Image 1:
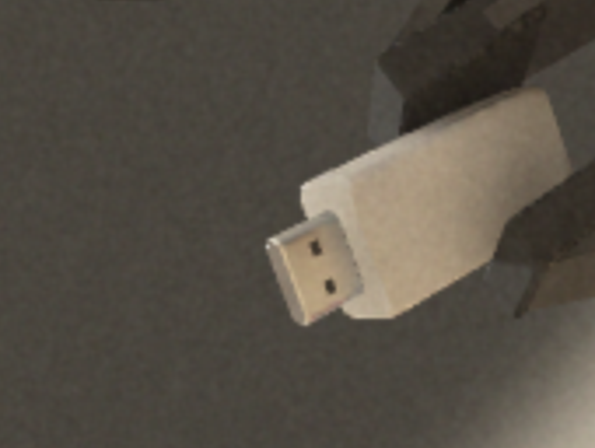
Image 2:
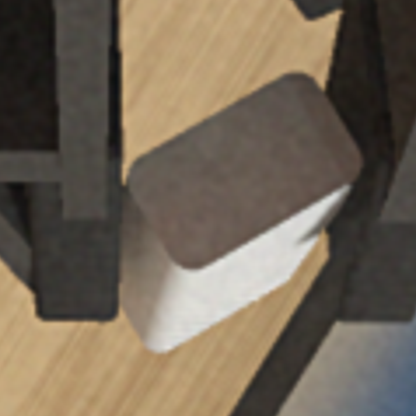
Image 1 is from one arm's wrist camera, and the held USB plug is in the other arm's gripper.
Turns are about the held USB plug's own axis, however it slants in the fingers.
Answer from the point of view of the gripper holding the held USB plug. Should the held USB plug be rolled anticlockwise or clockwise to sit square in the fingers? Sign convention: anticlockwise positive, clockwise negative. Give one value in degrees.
-31
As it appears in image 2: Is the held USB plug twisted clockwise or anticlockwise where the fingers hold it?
anticlockwise
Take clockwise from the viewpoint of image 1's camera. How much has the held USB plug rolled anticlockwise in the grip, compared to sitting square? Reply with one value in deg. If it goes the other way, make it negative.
-31
